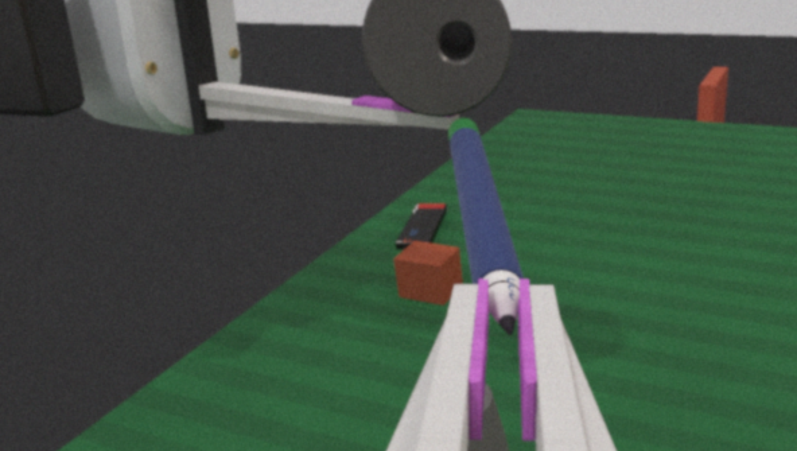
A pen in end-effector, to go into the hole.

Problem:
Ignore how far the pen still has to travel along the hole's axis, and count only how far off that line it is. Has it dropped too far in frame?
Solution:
Yes
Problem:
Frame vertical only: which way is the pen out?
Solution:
Toward the bottom
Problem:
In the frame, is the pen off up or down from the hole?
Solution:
down
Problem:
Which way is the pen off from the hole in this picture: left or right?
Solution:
right
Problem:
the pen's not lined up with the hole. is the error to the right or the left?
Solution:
to the right
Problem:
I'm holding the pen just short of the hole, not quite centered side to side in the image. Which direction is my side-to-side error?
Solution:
Rightward.
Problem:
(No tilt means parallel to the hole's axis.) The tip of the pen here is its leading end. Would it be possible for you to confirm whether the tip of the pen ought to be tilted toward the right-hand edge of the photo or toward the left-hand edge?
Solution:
It ought to be tilted toward the right-hand edge.
